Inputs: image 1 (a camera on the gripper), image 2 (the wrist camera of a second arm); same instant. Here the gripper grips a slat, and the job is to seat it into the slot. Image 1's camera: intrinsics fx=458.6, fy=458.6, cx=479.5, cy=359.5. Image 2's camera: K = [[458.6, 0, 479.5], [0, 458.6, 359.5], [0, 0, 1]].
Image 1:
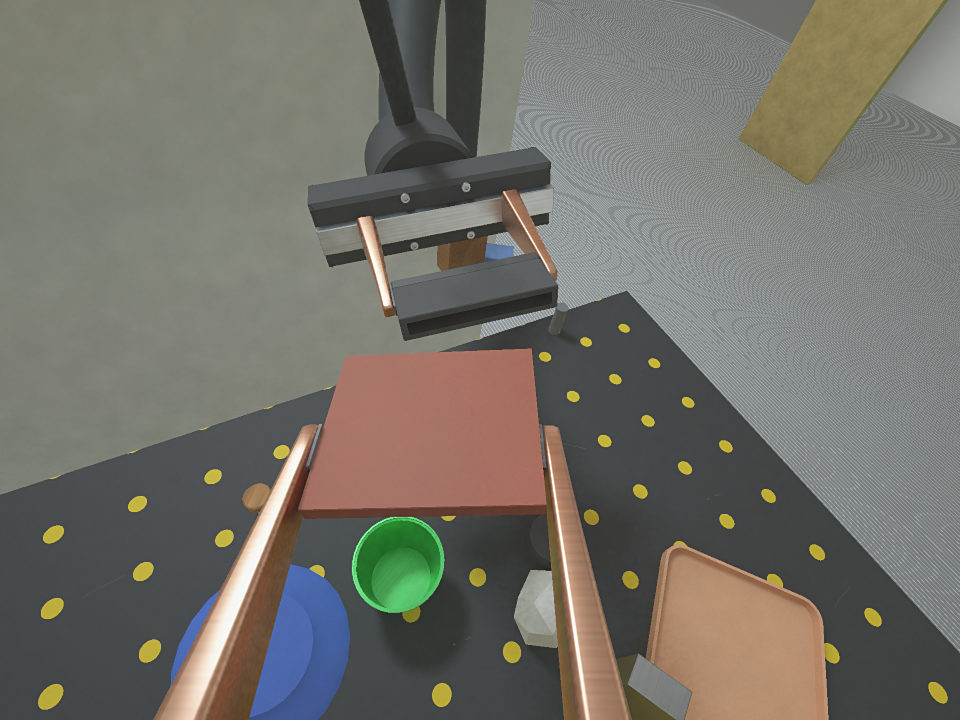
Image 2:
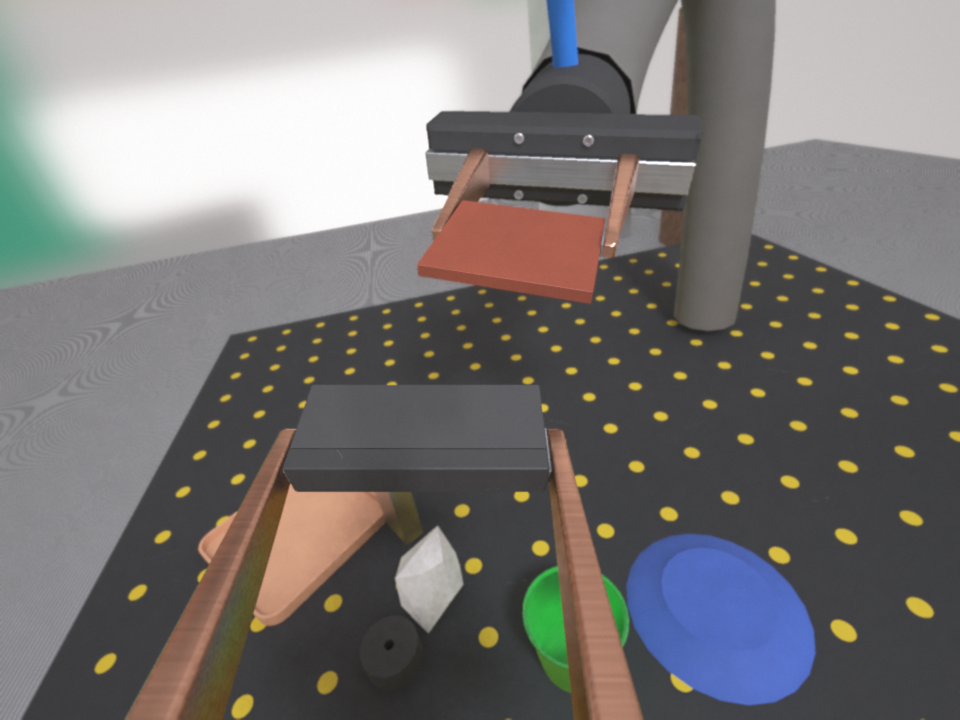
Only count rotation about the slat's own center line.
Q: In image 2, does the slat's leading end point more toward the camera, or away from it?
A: Toward

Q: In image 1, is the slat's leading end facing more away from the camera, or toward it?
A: Away

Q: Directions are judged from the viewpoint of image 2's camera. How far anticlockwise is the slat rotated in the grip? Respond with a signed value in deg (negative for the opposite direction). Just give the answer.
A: -3
